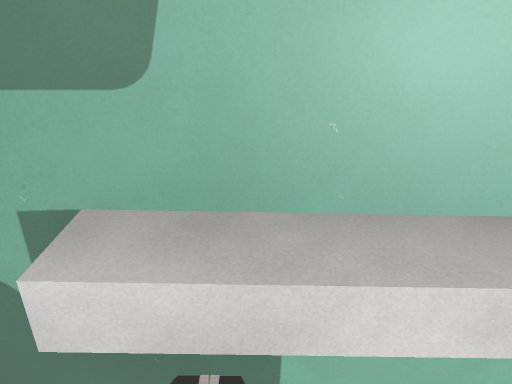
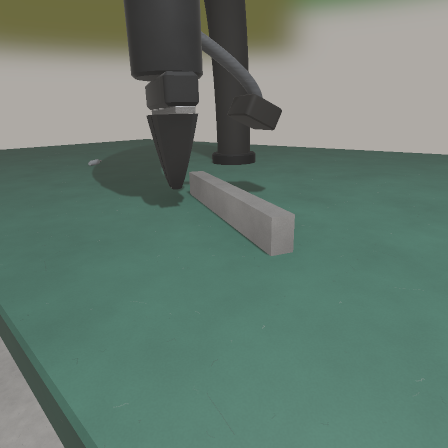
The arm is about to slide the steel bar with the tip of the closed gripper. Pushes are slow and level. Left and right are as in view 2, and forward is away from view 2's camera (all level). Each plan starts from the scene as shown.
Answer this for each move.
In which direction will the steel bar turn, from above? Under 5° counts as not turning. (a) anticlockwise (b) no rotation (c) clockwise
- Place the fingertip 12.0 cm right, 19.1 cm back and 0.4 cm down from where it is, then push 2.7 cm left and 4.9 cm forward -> b
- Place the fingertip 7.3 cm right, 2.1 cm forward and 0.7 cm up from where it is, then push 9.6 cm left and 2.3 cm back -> a
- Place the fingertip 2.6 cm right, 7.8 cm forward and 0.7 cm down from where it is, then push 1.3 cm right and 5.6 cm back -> b
